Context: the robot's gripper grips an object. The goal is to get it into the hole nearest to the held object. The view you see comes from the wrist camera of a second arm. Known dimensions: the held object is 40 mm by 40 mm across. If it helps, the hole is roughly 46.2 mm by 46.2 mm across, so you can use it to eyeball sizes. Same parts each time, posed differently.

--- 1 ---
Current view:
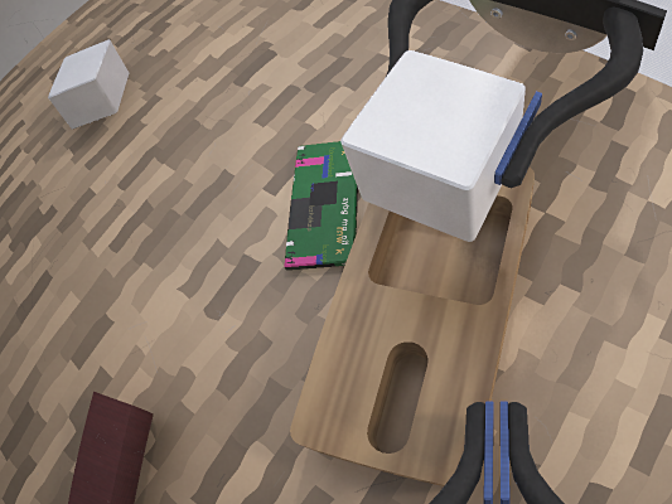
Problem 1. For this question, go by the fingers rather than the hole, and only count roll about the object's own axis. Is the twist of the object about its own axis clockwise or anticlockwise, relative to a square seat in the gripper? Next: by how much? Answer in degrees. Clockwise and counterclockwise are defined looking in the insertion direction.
0°

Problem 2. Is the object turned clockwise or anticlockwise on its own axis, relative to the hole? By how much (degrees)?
Clockwise, 11°

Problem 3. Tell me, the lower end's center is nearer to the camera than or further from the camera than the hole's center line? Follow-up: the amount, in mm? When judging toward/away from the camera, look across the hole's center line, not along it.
Further, 7 mm

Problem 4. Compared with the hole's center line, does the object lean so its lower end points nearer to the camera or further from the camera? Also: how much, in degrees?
Further, 3°
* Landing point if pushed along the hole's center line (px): [447, 221]

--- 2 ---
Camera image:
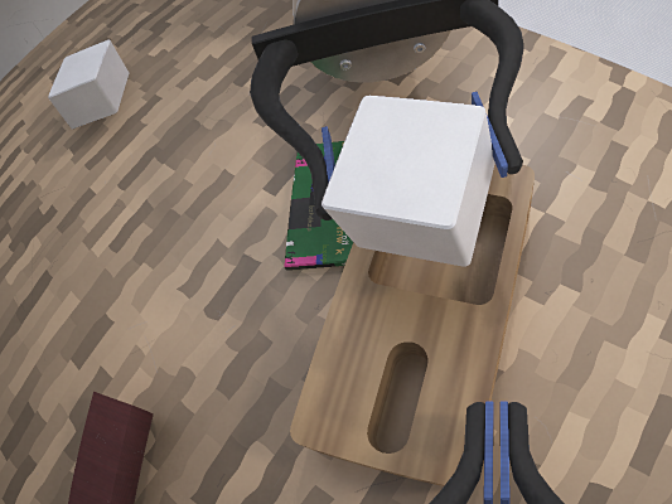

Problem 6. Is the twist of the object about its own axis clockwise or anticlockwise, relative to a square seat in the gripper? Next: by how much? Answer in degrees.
Clockwise, 29°

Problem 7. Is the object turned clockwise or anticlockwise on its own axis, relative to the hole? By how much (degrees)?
Clockwise, 1°

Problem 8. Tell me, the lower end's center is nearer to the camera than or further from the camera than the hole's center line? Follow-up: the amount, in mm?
Further, 2 mm

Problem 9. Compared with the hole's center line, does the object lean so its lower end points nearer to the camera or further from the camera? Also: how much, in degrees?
Further, 6°
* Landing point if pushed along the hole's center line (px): [431, 235]

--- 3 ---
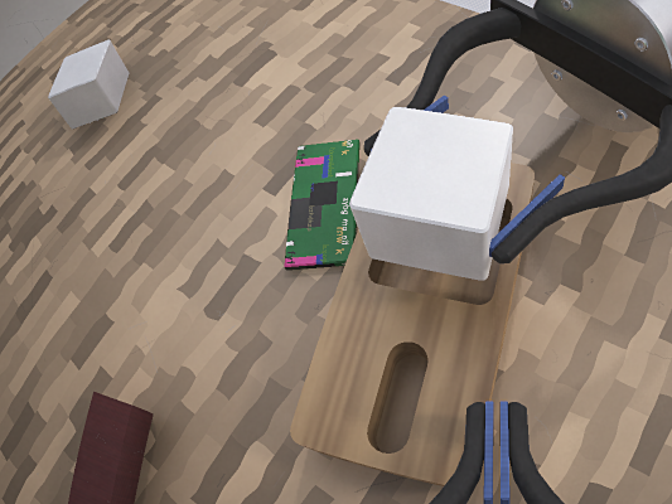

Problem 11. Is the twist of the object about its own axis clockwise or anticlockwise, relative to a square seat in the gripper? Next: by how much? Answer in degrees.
Anticlockwise, 31°

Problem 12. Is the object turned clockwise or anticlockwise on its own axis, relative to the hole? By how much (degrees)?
0°

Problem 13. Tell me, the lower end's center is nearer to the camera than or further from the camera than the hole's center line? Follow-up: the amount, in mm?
Nearer, 2 mm

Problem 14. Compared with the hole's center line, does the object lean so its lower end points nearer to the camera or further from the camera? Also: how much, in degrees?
0°
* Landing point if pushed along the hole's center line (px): [444, 244]

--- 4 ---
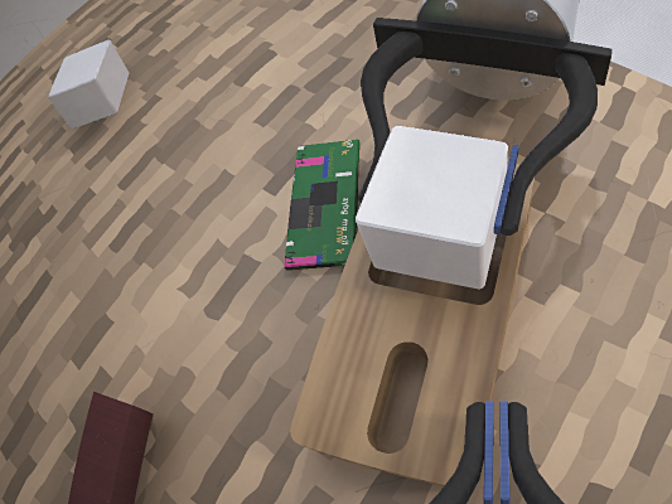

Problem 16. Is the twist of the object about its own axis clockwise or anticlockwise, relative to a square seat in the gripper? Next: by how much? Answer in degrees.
0°

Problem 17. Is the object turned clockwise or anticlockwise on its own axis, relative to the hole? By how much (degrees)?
0°

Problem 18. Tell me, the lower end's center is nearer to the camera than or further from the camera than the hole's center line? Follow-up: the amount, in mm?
0 mm

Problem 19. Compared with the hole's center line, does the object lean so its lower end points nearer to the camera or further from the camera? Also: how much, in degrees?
0°
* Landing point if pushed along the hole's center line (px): [442, 238]
